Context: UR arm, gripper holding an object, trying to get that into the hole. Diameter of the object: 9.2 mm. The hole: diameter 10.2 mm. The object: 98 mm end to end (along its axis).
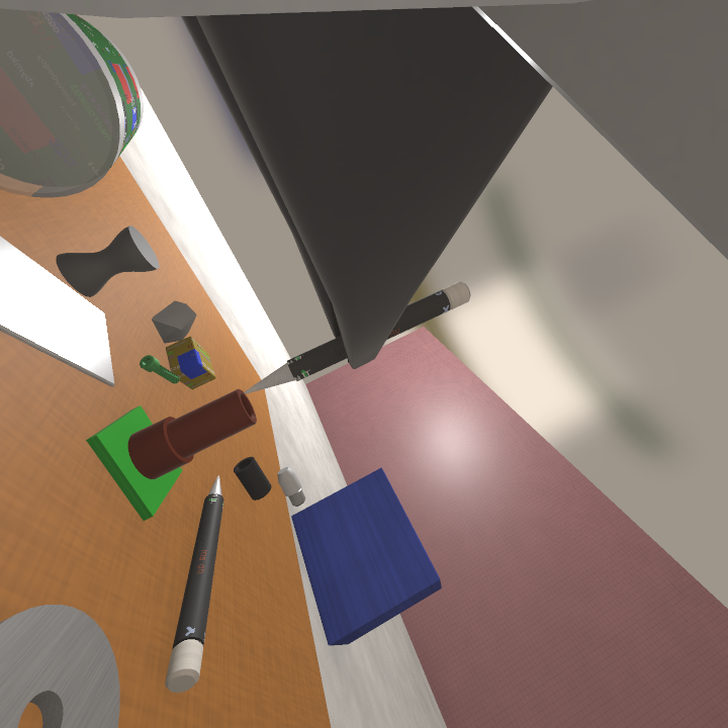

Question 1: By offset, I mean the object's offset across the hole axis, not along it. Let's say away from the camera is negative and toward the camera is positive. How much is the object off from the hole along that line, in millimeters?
+9.7 mm
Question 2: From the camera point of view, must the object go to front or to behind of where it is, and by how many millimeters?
To behind, 9.7 mm
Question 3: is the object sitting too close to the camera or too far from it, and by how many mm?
too close to the camera, 9.7 mm
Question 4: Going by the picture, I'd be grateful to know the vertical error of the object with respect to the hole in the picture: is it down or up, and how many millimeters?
Up, 5.3 mm
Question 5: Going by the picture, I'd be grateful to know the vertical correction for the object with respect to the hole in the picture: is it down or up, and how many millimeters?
Down, 5.3 mm
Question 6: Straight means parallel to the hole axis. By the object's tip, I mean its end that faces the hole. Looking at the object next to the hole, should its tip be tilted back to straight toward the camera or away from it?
Its tip should be tilted back toward the camera.
